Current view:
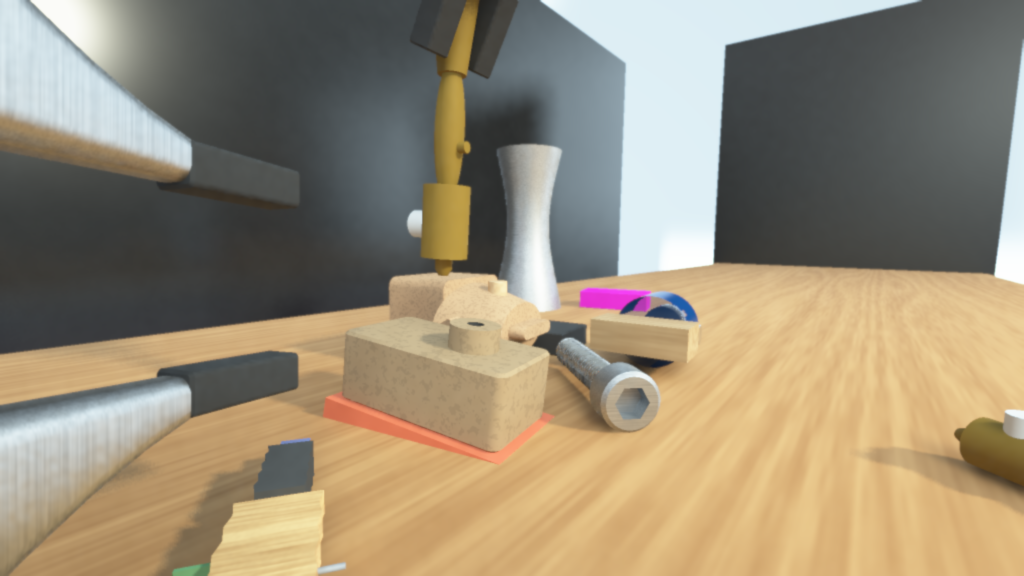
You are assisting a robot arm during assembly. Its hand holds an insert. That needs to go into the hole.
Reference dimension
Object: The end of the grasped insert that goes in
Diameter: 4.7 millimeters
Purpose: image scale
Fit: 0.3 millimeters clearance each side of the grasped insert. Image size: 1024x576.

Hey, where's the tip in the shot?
(443, 275)
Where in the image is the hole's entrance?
(475, 324)
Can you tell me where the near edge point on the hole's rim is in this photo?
(476, 326)
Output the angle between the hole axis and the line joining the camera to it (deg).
76 deg
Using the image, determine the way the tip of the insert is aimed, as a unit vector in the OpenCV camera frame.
[-0.06, 0.99, 0.13]
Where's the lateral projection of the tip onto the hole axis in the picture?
(480, 275)
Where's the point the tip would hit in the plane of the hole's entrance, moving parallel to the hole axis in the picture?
(438, 327)
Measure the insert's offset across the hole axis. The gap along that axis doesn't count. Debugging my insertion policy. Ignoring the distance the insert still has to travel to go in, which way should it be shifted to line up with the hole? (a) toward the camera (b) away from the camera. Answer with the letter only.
b
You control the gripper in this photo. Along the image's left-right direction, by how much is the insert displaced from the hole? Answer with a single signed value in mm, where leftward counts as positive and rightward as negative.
+10.5 mm
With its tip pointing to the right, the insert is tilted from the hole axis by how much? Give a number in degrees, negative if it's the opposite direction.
2
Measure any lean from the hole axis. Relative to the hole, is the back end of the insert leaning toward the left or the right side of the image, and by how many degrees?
Toward the left side, 2 degrees
